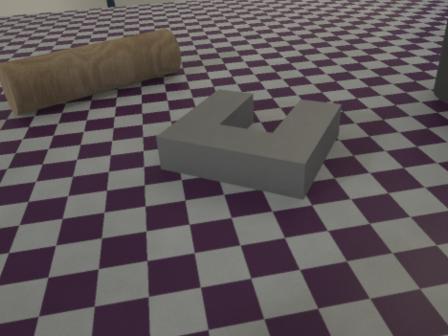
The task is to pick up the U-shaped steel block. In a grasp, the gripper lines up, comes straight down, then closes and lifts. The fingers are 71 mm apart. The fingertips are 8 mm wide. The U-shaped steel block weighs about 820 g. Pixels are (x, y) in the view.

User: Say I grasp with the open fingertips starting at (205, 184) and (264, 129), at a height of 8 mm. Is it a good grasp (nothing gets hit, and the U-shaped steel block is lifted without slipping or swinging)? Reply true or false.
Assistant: true
